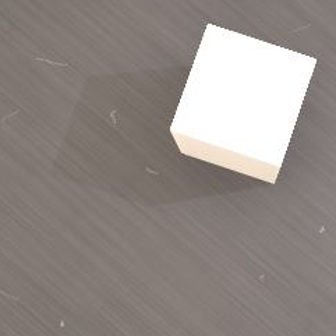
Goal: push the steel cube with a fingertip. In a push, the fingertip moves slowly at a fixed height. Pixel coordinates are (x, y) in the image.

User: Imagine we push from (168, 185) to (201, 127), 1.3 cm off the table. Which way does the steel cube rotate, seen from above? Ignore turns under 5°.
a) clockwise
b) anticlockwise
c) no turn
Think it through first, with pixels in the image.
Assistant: In the image, it goes mostly up.
The center of mass is at (243, 109). Projected to the push's height, it's at (243, 115).
The push's line passes left of the center of mass.
Pushing up, left of the center of mass, turns it clockwise.
Answer: a
